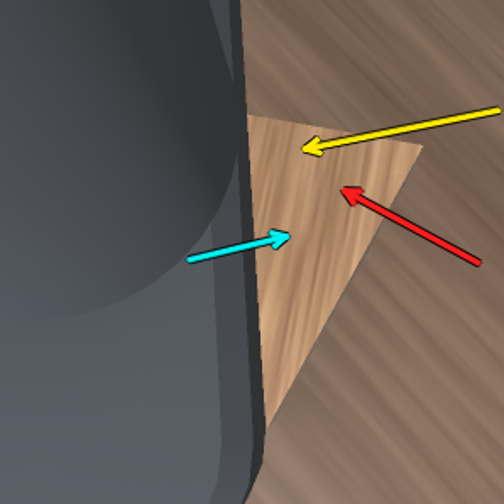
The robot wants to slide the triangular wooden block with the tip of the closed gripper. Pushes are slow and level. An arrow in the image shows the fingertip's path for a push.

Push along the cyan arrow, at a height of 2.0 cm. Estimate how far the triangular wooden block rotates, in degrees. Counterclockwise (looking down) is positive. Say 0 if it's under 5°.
0
